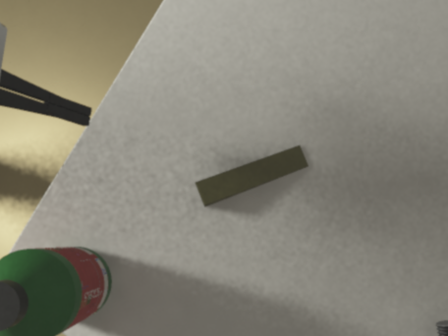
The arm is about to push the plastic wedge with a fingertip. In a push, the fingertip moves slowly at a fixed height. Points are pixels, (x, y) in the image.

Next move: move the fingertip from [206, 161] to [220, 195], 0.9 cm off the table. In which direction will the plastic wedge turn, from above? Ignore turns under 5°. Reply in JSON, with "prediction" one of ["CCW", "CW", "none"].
{"prediction": "CCW"}
